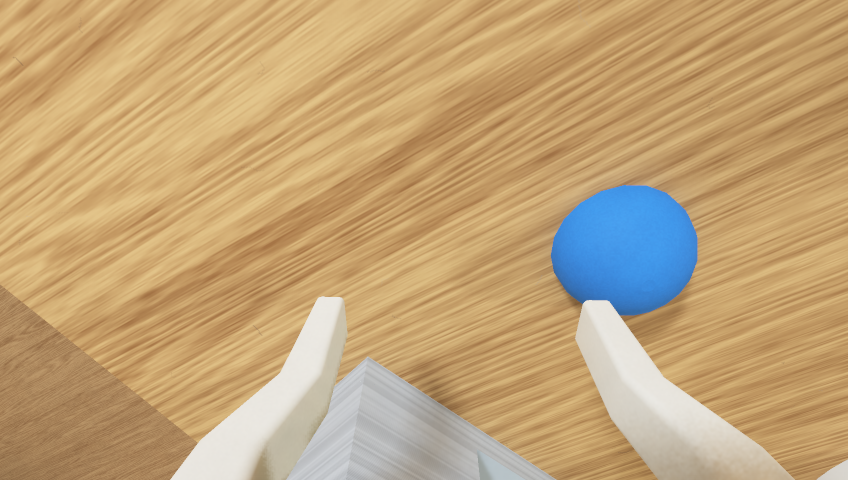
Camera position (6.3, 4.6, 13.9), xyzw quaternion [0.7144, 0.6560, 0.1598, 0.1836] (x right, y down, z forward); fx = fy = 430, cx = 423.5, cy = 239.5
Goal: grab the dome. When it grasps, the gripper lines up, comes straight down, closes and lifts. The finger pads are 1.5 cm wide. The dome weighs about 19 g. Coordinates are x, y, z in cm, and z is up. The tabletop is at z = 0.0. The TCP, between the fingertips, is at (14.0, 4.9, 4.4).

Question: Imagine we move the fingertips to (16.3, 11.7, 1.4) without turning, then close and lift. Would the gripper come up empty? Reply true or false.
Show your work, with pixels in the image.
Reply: Open fingertips: (559, 306) and (742, 309)
Their height above the table: 1.4 cm
Way in: clear.
The fingers overlap it by 0.9 cm from their tips.
They meet a corner or a slope.
That's too steep for friction to hold.
Answer: true
